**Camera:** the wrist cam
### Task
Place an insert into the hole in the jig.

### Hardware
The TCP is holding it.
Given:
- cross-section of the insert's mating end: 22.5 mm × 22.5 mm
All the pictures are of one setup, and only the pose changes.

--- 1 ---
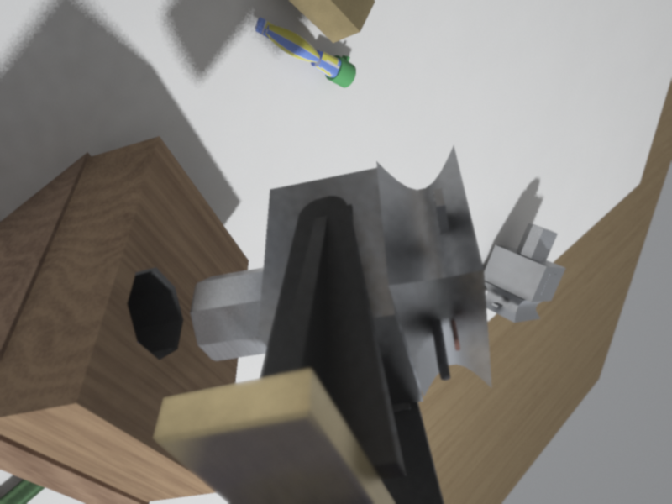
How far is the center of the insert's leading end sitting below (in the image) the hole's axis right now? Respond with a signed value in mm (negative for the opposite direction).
5
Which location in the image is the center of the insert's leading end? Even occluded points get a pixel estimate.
(209, 318)
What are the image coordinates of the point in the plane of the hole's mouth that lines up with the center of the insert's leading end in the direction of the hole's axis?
(171, 326)
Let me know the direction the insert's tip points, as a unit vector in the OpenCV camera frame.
[-0.97, 0.17, 0.17]

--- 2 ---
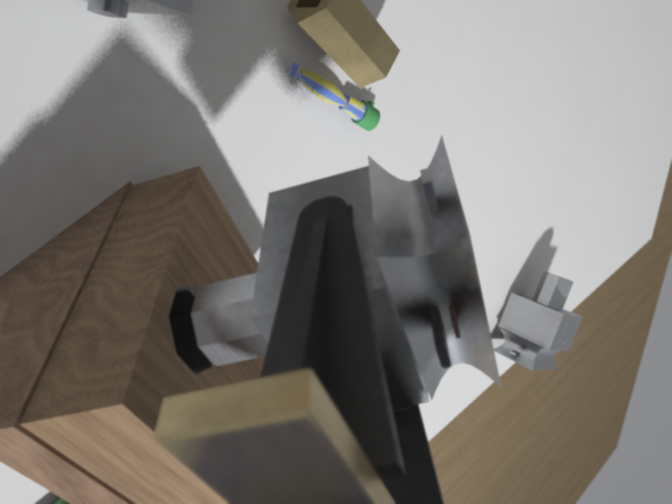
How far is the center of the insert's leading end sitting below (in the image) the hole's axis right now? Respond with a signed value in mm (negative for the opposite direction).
0
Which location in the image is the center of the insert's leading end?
(212, 324)
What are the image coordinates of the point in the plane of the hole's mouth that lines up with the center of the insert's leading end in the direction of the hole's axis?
(194, 328)
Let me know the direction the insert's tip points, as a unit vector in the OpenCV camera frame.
[-0.95, 0.23, 0.20]

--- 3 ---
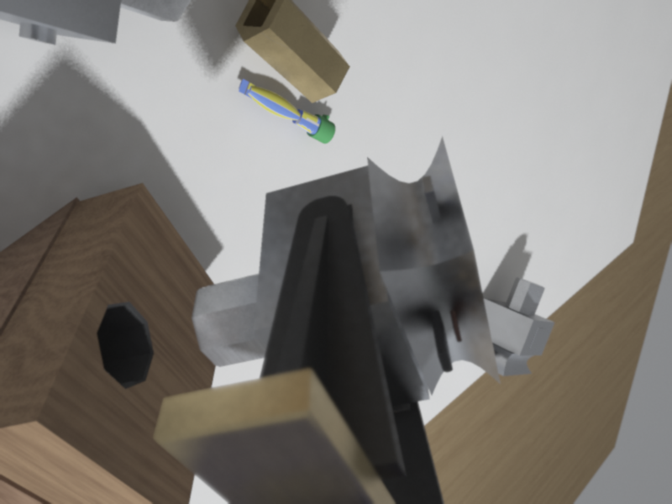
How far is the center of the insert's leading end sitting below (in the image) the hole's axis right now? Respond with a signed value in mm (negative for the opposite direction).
0
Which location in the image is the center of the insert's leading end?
(213, 325)
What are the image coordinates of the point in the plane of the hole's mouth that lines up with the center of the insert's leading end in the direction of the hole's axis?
(127, 344)
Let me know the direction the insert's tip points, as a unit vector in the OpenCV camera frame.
[-0.95, 0.23, 0.20]

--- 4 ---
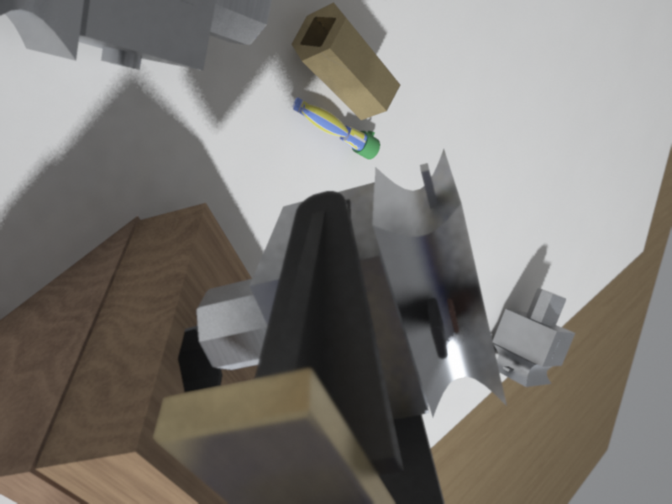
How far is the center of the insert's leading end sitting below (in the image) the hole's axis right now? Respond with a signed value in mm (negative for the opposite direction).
-10
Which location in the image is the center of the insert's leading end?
(216, 330)
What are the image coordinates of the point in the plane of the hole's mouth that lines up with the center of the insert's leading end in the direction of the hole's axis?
(190, 335)
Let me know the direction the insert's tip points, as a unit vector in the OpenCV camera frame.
[-0.95, 0.23, 0.20]

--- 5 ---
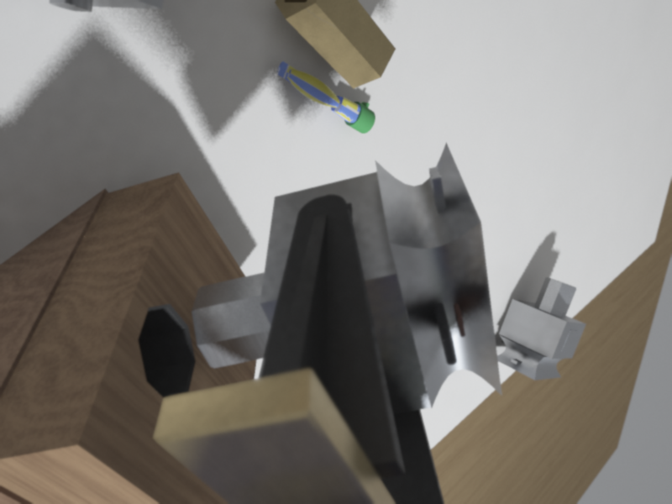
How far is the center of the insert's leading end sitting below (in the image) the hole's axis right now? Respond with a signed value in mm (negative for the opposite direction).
-4
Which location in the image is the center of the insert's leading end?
(210, 327)
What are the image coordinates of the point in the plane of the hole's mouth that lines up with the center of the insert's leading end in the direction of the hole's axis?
(187, 332)
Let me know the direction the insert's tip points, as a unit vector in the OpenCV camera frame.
[-0.97, 0.22, 0.13]

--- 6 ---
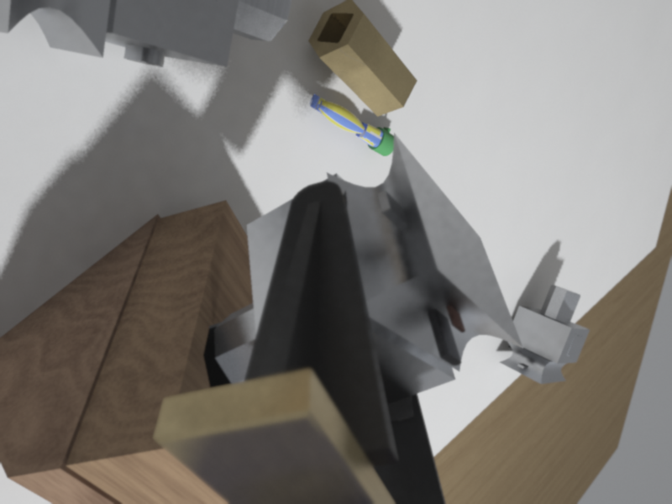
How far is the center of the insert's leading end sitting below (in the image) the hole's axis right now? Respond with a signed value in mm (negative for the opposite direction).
-2
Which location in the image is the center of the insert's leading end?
(240, 353)
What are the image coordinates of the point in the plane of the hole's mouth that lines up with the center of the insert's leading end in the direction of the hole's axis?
(229, 355)
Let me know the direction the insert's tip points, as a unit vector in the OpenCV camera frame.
[-0.83, 0.42, 0.37]

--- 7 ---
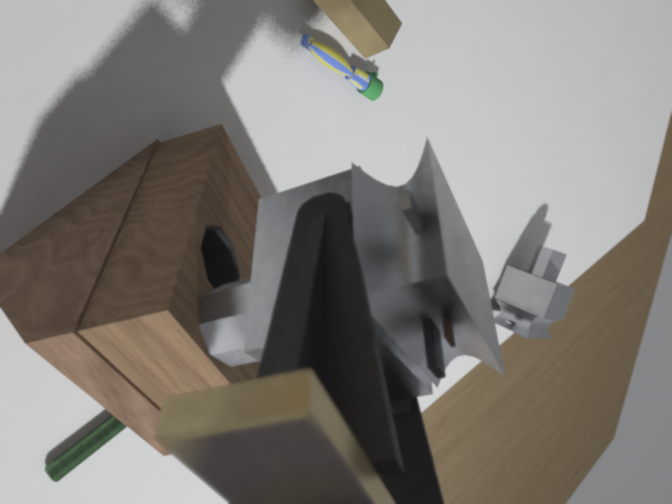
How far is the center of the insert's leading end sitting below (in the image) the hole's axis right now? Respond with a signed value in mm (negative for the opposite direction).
19
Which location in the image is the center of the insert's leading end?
(223, 326)
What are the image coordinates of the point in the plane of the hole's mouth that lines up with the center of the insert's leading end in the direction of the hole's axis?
(217, 327)
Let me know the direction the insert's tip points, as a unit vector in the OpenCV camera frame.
[-0.91, 0.25, 0.34]

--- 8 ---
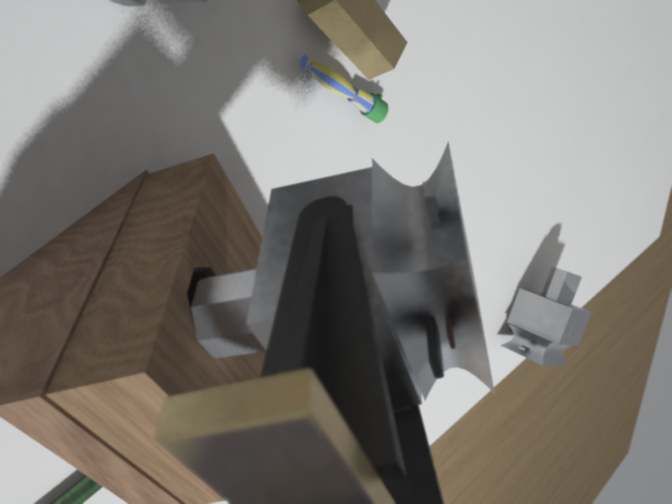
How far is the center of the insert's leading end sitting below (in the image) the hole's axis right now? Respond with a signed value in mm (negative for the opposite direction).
2
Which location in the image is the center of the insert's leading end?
(212, 316)
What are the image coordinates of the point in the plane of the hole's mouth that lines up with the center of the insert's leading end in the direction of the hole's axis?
(209, 317)
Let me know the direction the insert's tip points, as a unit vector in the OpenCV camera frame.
[-0.96, 0.17, 0.24]
